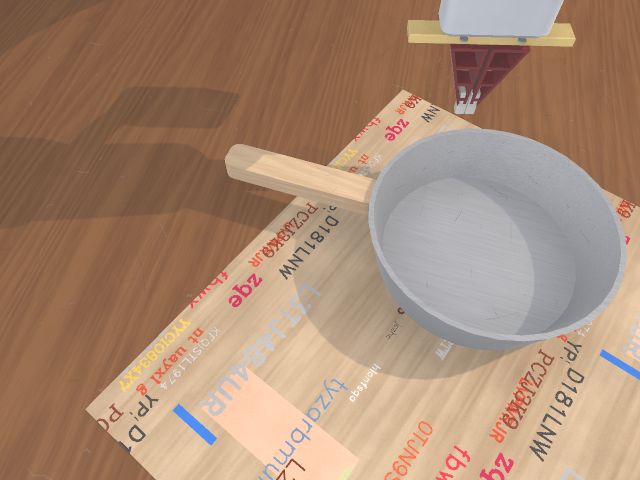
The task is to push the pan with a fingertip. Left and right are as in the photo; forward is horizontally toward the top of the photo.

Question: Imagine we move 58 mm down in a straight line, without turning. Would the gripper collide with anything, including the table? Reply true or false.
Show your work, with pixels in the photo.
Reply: Path of the gripper's tip: (463, 110) to (446, 163)
Height above the table: 62 mm to 4 mm
After 18 mm, a finger hits the pan at (459, 131).
Answer: true
